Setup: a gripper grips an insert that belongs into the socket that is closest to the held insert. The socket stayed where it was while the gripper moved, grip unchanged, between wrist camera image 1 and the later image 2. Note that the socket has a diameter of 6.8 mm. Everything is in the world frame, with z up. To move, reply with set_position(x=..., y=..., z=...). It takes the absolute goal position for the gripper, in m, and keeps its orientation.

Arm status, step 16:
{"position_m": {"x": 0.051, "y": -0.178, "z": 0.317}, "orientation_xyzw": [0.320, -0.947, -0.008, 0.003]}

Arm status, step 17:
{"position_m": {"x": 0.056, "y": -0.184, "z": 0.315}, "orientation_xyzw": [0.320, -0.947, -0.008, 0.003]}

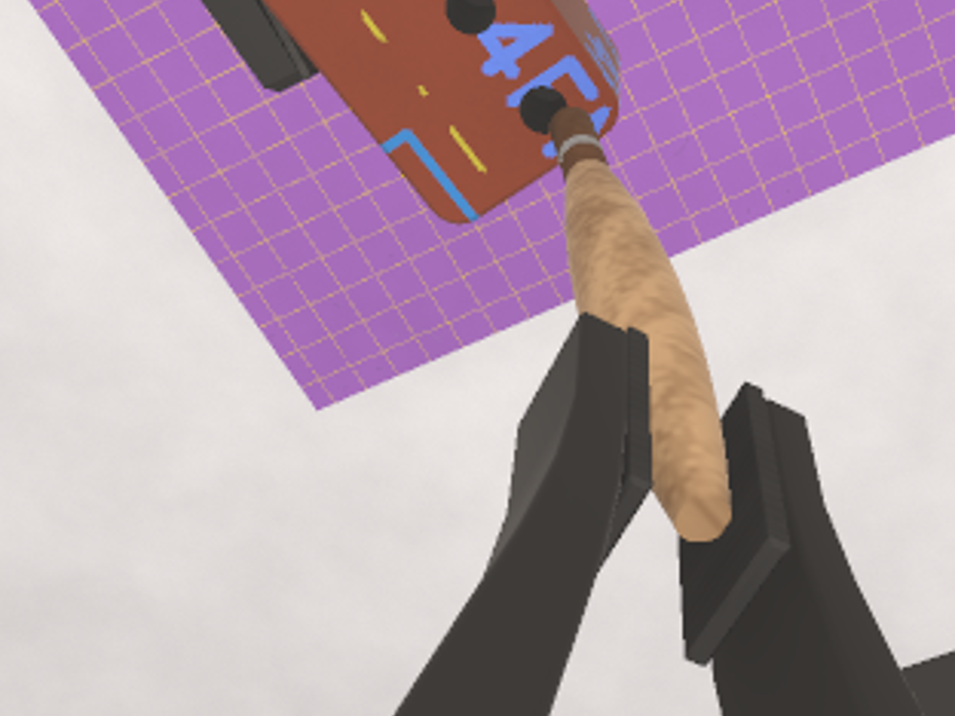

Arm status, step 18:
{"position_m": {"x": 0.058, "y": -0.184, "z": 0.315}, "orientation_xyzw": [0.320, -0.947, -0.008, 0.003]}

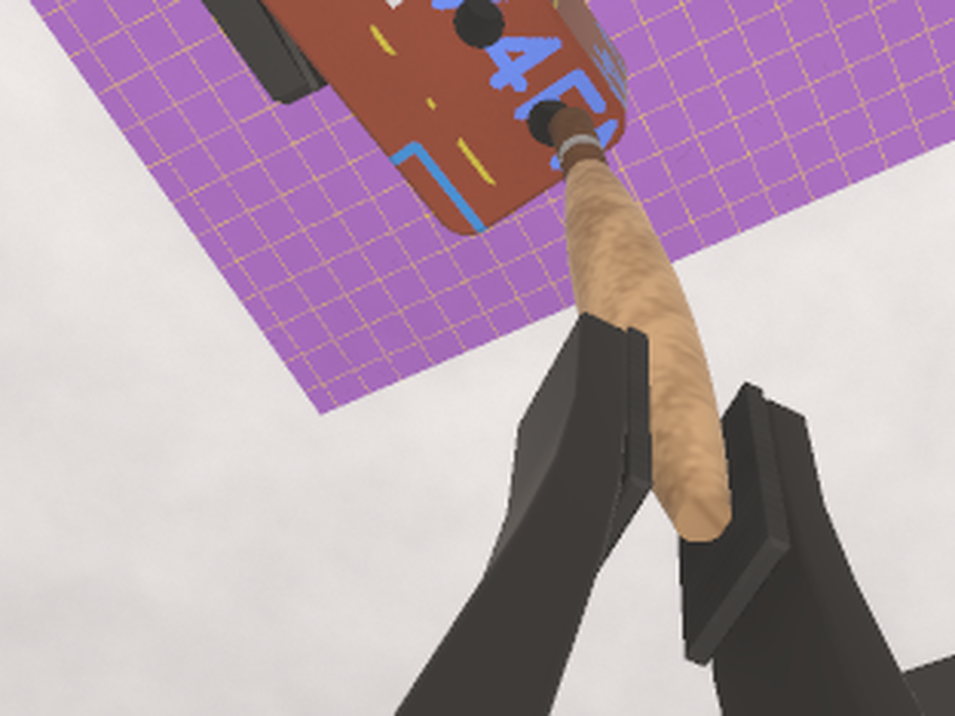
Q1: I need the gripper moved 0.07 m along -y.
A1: set_position(x=0.058, y=-0.254, z=0.315)
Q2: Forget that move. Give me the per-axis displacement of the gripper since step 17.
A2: {"x": 0.002, "y": 0.000, "z": 0.000}
